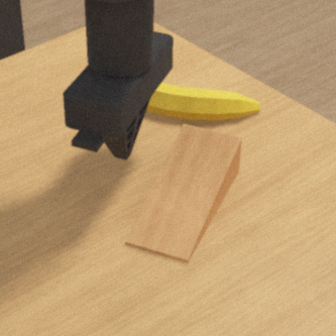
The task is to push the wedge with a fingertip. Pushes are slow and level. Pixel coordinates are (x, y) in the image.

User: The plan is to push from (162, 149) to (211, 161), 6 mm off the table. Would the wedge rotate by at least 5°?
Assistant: Yes.
